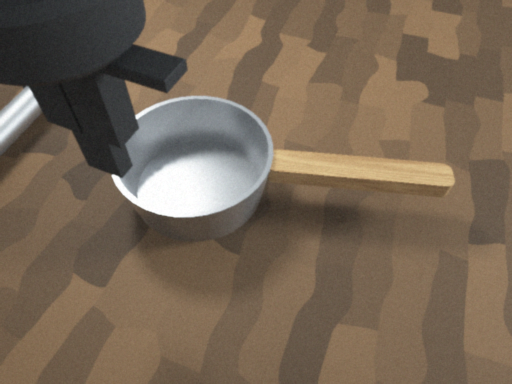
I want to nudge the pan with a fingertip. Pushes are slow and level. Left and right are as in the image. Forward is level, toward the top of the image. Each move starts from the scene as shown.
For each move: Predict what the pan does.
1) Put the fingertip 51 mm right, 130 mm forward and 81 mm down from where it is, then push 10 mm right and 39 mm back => It slides, and turns clockwise by about 10° (seen from above).
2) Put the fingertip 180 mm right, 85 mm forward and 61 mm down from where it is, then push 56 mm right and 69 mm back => It slides, and turns clockwise by about 10° (seen from above).
